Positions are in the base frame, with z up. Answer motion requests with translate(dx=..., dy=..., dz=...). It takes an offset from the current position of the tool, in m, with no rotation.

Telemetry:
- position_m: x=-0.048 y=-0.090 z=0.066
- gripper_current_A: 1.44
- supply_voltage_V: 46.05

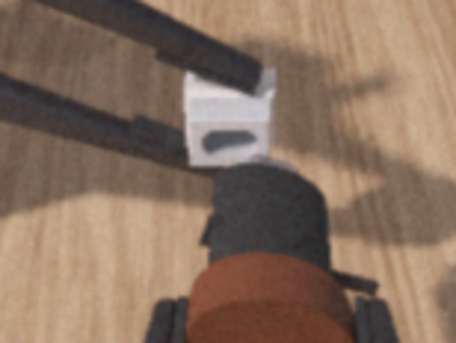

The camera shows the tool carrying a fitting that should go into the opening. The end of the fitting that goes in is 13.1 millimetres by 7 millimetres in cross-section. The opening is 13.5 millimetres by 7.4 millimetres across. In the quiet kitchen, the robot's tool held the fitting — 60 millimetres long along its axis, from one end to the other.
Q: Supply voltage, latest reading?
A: 46.05 V

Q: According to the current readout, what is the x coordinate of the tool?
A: -0.048

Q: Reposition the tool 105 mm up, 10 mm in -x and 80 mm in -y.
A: translate(dx=-0.010, dy=-0.080, dz=0.105)
